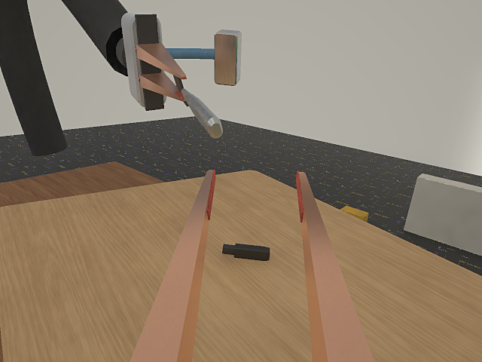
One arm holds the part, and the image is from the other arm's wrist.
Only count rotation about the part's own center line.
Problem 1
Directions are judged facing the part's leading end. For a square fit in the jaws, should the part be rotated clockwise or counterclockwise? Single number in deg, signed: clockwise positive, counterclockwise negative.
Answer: 14
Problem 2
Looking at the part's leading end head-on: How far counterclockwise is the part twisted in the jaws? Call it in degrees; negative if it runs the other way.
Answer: 14
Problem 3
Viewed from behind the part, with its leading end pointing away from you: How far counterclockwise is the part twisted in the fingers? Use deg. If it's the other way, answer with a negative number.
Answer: -14
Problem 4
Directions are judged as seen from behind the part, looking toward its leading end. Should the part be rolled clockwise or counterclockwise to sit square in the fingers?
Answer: counterclockwise
